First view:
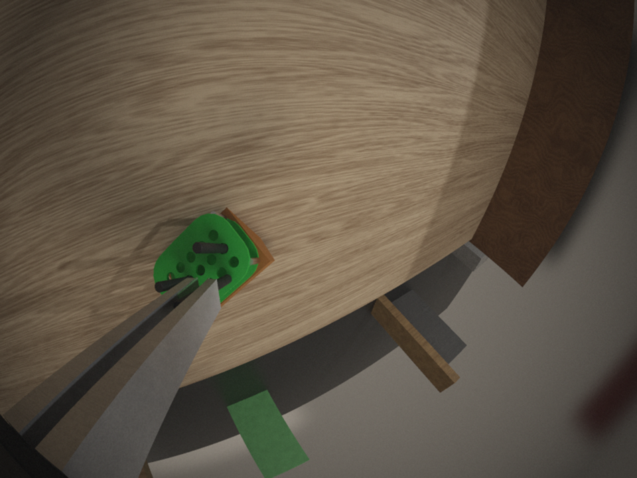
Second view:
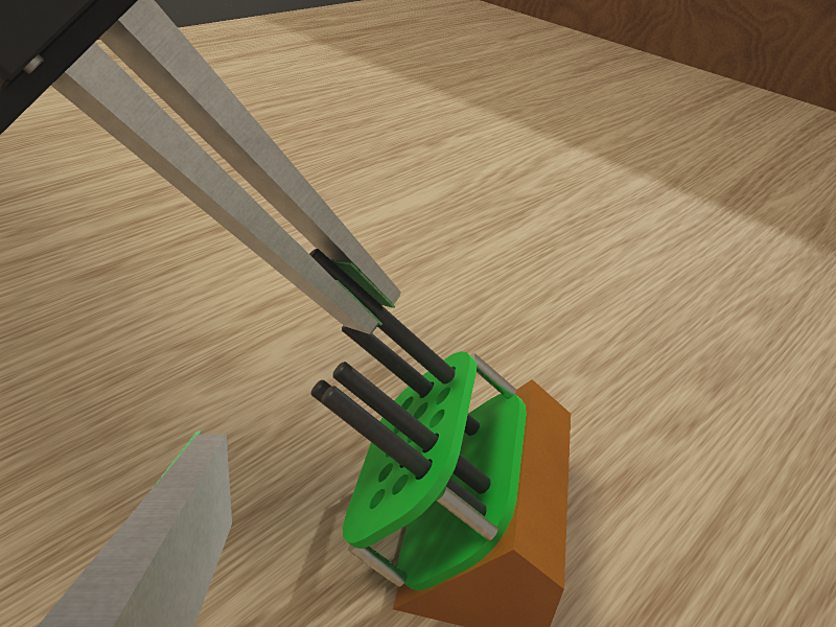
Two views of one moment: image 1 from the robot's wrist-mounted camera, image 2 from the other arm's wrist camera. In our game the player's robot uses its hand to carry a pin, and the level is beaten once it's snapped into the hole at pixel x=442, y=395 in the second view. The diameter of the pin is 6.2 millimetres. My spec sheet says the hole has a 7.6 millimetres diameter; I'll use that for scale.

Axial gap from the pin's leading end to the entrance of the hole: 3 mm
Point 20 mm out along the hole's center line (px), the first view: (209, 275)
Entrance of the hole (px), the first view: (221, 272)

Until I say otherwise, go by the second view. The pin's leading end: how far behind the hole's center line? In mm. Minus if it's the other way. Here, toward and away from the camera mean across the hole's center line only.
-2

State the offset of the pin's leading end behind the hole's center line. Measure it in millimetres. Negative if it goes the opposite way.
-2
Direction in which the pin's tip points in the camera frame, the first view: [0.00, -0.05, 1.00]

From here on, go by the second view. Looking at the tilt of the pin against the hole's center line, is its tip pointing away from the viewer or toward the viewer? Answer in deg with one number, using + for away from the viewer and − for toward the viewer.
5

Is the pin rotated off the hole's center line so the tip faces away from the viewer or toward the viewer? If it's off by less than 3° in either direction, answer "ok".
Away
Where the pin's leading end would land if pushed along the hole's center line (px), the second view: (456, 383)
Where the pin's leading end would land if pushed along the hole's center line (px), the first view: (229, 278)
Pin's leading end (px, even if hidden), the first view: (227, 278)
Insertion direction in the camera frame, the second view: [0.73, 0.63, 0.27]
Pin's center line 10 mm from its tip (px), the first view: (222, 282)
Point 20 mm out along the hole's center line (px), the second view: (399, 360)
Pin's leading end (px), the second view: (449, 377)

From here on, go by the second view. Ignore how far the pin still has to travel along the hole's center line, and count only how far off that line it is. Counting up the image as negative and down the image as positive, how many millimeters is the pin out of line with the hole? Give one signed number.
-6 mm

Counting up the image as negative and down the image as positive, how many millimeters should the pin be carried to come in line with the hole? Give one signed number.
+6 mm
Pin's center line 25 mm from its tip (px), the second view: (397, 332)

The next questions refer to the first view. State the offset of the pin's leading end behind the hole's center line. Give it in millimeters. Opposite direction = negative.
-5

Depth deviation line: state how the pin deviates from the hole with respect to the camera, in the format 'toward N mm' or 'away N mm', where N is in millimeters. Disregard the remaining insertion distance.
toward 5 mm
